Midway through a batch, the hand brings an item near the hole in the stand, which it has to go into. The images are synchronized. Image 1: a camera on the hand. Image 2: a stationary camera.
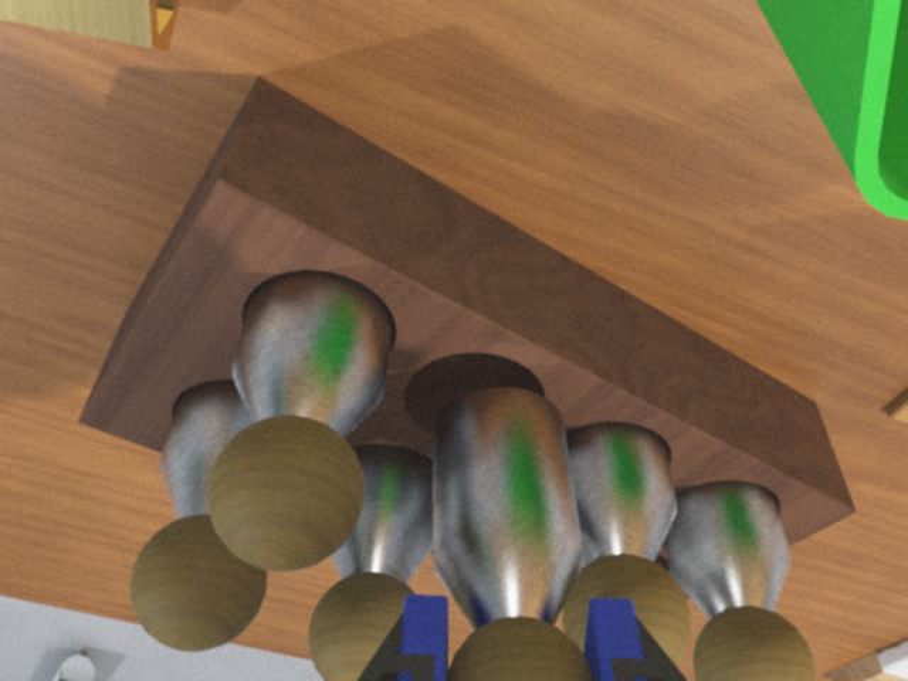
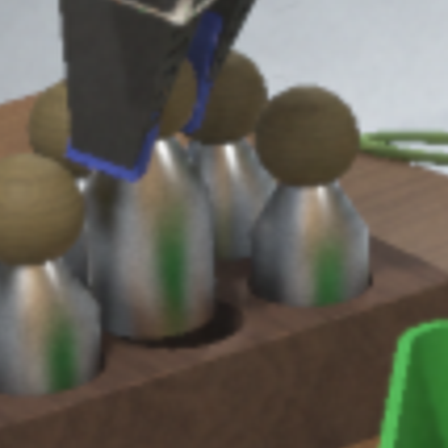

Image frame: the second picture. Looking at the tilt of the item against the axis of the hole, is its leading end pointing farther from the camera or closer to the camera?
Farther
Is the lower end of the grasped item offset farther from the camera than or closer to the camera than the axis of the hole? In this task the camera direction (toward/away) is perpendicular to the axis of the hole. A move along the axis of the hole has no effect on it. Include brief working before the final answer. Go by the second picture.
The second picture: leading end at (154, 312), hole at (179, 322)
The first picture: leading end at (497, 429), hole at (474, 401)
Let g be the gap along the axis, d the offset away from the second picture's camera, and s the offset to the right in the second picture
s ≈ -5.4 mm
In the second picture it looks 2.6 mm out along the axis: 0.91 g + 0.41 d = 2.6
In the first picture it looks 5.0 mm across the axis (right is positive): -0.92 d - 0.38 s = 5.0
Solving: g = 4.3 mm, d = -3.2 mm
=> Closer
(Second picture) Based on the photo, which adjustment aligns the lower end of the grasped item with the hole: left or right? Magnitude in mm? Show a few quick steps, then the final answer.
Leading end at (154, 312), hole at (179, 322)
Gap along the axis ≈ 4.3 mm
Pushed straight in, it lands at (155, 329)
Its miss has a component of 24.5 px left
Scale that way ≈ 4.52 px/mm
Offset = 24.5 / 4.52 = 5.4 mm
=> 5.4 mm right
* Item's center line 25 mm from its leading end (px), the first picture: (506, 533)
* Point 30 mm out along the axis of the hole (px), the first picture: (473, 526)
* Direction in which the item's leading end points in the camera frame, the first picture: [-0.03, -0.71, 0.70]
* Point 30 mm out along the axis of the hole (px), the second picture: (173, 202)
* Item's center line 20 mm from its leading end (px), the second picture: (149, 233)
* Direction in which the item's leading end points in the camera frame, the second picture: [-0.05, 0.90, 0.42]
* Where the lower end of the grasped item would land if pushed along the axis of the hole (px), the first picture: (497, 412)
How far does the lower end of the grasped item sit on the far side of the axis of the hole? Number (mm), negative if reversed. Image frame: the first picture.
3.9
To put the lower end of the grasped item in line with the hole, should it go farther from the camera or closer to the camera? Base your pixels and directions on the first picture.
Closer
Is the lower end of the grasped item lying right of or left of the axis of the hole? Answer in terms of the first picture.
Right
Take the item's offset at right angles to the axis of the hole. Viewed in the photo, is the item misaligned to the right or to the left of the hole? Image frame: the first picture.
Right
